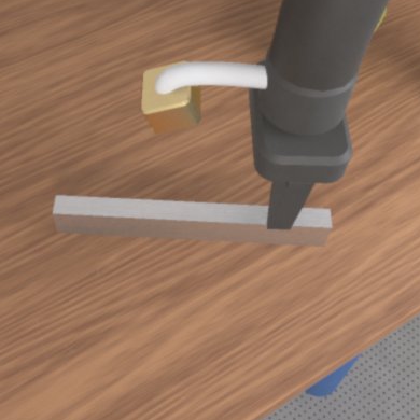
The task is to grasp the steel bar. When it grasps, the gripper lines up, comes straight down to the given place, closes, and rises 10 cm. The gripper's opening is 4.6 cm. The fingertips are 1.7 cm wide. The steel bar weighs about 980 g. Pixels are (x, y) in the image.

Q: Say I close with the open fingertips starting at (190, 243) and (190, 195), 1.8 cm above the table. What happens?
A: It's held firmly, and lifts cleanly.
